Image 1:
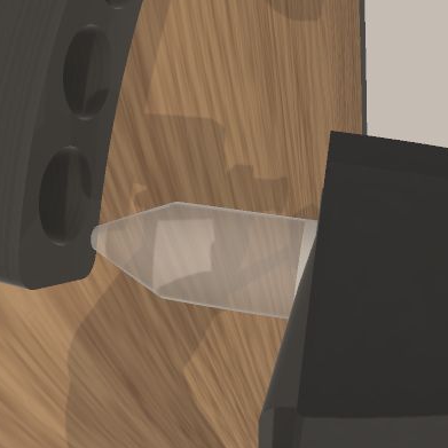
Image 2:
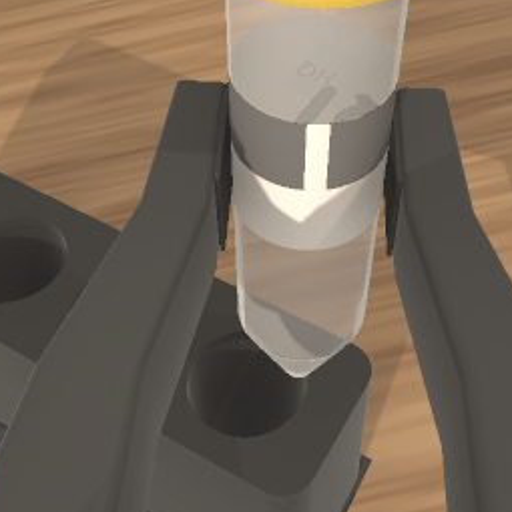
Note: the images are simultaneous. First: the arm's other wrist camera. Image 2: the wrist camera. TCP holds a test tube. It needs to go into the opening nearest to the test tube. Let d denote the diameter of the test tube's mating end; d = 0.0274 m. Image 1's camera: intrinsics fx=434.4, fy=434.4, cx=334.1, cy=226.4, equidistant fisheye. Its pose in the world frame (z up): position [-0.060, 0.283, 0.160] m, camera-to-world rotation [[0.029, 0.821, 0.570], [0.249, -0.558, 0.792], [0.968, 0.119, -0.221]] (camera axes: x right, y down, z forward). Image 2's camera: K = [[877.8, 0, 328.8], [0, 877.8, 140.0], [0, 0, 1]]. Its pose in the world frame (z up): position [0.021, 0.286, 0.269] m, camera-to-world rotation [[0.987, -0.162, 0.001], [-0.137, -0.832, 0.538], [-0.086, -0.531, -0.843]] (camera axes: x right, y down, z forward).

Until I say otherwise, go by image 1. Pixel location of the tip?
(96, 237)

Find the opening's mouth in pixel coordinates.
(67, 196)

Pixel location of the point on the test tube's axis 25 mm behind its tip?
(172, 250)

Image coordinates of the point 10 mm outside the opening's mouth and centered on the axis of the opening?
(95, 199)

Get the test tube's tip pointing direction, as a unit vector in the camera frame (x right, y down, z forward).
[-0.99, -0.14, -0.04]

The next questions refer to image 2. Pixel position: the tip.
(298, 364)

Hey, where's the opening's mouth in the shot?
(246, 381)

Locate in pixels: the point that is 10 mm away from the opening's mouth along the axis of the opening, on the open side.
(245, 359)

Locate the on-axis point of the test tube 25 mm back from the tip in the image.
(301, 303)

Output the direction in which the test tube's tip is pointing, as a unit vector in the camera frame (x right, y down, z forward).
[-0.05, 0.71, 0.71]

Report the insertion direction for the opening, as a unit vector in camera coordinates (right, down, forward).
[-0.04, 0.71, 0.70]

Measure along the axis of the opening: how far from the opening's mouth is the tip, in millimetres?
9 mm

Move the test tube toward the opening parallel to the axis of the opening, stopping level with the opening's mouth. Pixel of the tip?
(298, 383)

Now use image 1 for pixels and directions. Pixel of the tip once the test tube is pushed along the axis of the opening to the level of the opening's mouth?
(73, 233)

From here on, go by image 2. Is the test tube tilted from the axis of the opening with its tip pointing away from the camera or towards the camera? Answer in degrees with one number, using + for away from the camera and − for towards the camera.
0.4

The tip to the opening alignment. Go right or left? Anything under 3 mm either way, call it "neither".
left

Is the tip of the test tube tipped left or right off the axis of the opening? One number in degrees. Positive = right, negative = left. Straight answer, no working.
-0.7

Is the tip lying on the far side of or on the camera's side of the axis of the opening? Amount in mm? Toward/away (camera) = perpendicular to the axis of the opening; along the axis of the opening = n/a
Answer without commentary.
1 mm to the camera's side

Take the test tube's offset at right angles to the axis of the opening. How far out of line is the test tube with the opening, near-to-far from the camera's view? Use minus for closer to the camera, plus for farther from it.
-1 mm

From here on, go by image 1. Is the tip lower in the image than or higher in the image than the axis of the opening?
lower

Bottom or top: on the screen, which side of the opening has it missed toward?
bottom
